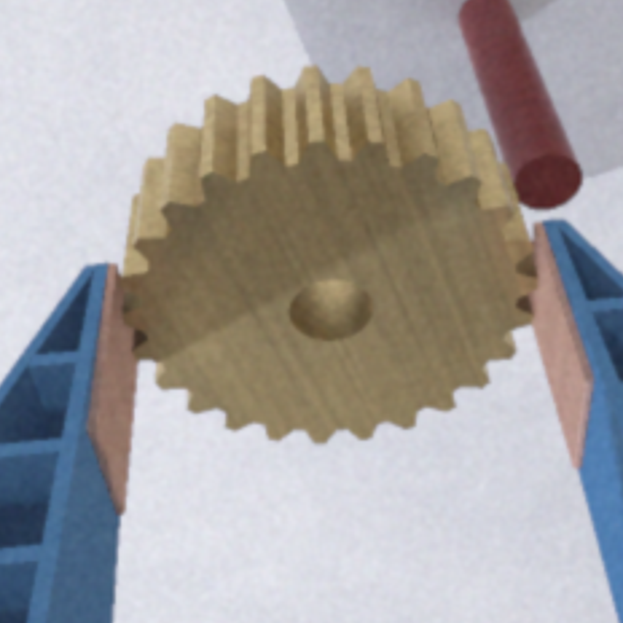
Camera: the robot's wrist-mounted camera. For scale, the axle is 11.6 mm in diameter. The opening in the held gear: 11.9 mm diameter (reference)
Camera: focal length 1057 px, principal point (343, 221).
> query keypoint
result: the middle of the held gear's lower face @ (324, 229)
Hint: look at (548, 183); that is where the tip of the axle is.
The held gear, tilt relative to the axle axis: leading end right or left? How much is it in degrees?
0°
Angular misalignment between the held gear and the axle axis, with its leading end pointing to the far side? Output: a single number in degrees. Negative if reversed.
-1
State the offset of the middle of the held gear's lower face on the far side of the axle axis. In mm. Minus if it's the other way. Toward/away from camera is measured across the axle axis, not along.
-9.6
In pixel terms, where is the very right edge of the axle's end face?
(583, 174)
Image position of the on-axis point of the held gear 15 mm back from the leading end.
(330, 297)
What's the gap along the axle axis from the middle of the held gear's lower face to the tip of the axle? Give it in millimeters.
10.3 mm
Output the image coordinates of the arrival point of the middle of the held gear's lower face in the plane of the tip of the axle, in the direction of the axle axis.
(320, 189)
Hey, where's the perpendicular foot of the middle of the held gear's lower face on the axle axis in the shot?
(562, 223)
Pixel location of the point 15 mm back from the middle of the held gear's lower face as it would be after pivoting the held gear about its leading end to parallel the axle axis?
(330, 297)
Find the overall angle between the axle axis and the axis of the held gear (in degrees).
1°
